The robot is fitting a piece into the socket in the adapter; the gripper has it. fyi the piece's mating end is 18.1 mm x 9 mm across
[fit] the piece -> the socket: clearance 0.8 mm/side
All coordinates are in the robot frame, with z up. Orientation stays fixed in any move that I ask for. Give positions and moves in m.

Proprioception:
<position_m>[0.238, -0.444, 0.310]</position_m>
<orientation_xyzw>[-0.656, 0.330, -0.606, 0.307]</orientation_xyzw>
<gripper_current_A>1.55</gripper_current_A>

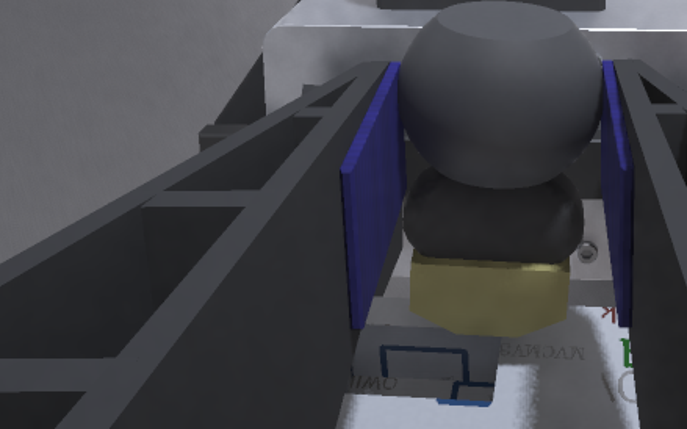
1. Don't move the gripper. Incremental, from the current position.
[0.000, 0.000, 0.000]
